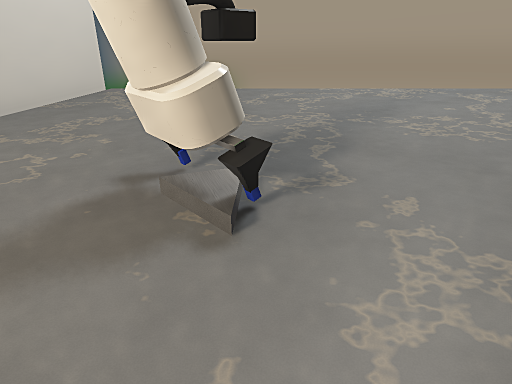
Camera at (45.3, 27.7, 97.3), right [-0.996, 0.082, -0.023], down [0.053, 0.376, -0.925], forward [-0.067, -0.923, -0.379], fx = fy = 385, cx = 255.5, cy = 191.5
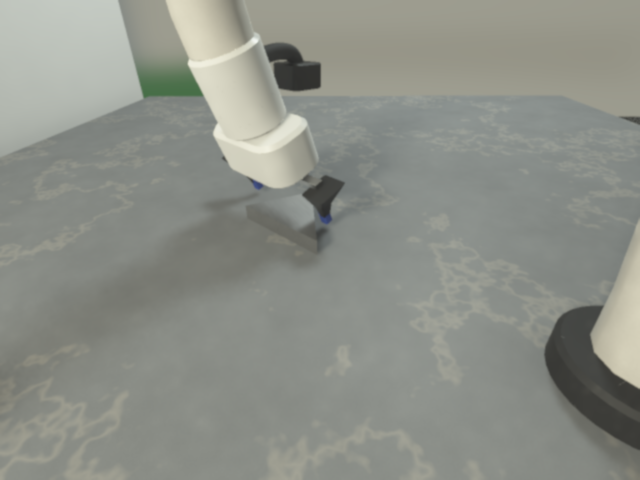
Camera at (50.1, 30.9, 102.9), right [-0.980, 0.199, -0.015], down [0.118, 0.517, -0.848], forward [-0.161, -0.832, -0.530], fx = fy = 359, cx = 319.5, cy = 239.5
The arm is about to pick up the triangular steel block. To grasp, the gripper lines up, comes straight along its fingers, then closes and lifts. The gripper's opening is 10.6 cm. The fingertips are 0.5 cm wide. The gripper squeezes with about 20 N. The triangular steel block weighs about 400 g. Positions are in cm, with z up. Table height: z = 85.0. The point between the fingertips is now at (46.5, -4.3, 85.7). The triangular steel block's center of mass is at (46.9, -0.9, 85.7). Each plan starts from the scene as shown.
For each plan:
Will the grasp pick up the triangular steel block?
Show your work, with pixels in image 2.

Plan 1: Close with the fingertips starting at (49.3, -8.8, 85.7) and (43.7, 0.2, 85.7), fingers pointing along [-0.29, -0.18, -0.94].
Open fingertips: (261, 188) and (323, 219)
Their height above the table: 0.7 cm
Way in: clear.
The fingers overlap it by 0.9 cm from their tips.
They meet a corner or a slope.
That's too steep for friction to hold.
Answer: No

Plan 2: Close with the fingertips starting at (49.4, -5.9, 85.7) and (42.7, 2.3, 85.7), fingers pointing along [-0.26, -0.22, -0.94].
Open fingertips: (261, 199) and (339, 228)
Their height above the table: 0.7 cm
Way in: clear.
The fingers overlap it by 0.9 cm from their tips.
They meet a corner or a slope.
That's too steep for friction to hold.
Answer: No
